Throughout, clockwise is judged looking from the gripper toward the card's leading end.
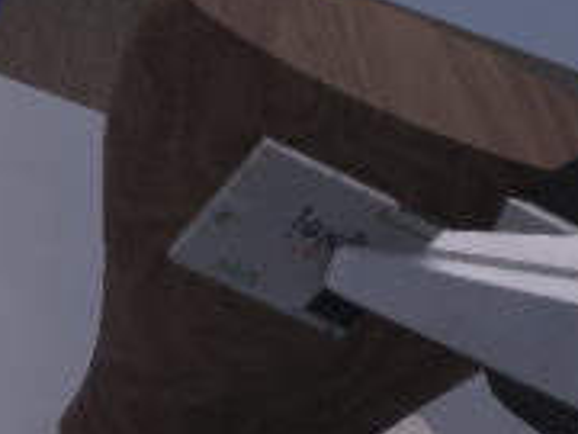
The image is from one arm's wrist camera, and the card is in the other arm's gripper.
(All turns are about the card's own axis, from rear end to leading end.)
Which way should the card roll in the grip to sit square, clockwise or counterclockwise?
Clockwise
